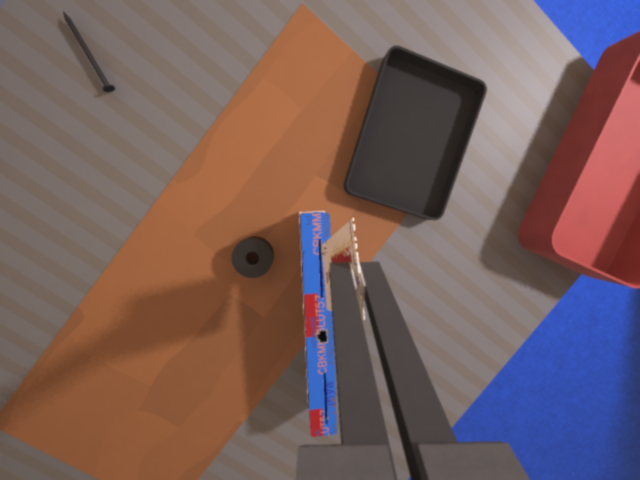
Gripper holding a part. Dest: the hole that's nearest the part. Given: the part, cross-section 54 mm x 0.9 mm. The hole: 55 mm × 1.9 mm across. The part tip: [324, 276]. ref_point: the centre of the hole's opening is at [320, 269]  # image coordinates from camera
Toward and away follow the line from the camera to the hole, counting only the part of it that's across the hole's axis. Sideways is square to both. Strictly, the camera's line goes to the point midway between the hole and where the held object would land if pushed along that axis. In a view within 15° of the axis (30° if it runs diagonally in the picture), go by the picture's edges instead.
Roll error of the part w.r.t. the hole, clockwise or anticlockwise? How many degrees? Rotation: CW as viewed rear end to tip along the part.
0°

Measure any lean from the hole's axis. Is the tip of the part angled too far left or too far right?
Too far left

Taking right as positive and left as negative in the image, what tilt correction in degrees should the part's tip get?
12°

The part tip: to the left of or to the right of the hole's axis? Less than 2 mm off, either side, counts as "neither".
neither

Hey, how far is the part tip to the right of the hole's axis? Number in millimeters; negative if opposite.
+0.4

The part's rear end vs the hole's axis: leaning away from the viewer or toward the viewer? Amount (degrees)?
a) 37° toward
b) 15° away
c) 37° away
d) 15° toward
d

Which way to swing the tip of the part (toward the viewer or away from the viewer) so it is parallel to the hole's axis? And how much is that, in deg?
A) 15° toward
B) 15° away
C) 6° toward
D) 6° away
A
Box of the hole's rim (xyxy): [318, 239, 322, 297]
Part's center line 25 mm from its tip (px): [331, 274]
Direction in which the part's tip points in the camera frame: [-0.19, 0.19, 0.96]

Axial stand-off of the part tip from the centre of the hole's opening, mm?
Unclear when looking along the axis: roughly 16 to 41 mm. A side view would help.
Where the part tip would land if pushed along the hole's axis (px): [322, 271]
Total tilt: 19°
